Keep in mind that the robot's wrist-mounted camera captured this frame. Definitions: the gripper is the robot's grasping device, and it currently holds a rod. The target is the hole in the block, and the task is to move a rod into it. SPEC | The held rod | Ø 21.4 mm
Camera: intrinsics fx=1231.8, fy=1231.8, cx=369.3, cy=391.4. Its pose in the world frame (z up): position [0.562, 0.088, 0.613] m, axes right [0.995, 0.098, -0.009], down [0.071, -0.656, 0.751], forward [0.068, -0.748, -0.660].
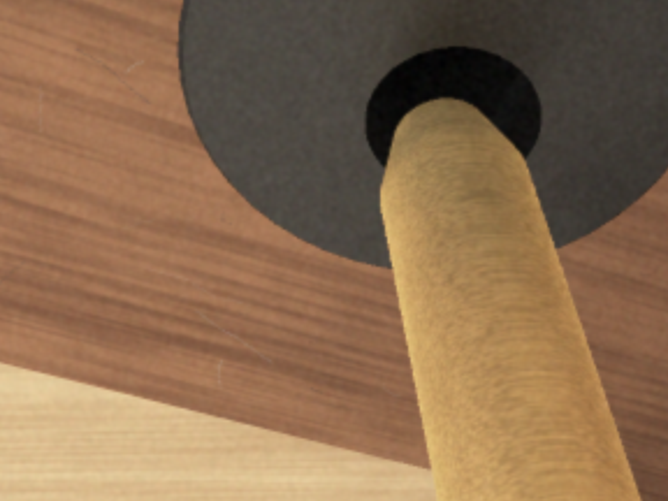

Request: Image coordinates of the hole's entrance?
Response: (453, 123)
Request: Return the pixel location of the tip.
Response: (441, 141)
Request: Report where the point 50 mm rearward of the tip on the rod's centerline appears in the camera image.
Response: (504, 377)
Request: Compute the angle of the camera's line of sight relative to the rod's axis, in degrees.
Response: 35.5°
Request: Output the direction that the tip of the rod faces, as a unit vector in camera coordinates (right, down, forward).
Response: [-0.11, -0.71, 0.69]
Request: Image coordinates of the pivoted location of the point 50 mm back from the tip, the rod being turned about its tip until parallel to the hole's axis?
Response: (453, 394)
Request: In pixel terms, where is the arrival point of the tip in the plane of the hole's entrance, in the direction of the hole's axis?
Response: (440, 130)
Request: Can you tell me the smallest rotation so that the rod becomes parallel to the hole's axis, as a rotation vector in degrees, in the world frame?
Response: [4, -7, 0]
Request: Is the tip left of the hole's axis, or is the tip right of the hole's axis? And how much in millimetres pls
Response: Left, 1.9 mm
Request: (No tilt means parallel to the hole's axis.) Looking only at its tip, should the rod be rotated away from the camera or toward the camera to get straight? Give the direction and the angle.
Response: Toward the camera, 2.3°
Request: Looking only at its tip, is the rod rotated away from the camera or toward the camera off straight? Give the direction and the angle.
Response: Away from the camera, 2.3°
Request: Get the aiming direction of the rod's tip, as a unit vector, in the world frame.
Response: [-0.11, -0.06, -0.99]
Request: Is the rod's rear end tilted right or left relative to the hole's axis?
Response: Right
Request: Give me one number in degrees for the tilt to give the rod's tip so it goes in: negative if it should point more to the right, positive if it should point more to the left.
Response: -7.1°
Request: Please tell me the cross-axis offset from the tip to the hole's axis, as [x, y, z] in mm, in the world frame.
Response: [1.6, 1.4, 0.0]
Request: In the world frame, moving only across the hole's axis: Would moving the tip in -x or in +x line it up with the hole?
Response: +x
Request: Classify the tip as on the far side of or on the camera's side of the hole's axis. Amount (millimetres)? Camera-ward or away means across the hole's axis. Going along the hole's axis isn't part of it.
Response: Far side, 1.1 mm
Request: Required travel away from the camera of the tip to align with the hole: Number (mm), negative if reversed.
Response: -1.1
